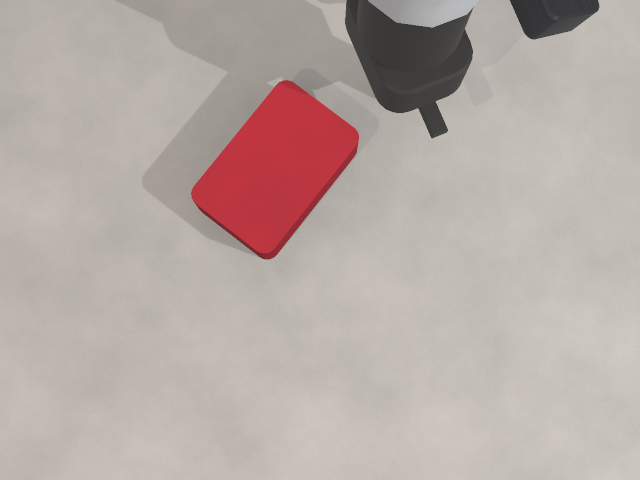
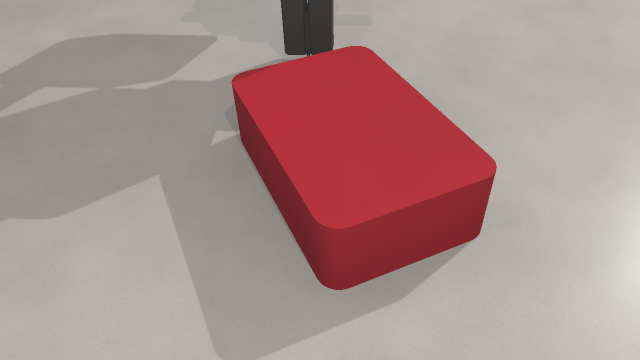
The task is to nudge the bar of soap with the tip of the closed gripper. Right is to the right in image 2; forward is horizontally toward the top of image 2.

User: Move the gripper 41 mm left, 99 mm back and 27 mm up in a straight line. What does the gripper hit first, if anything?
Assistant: The bar of soap
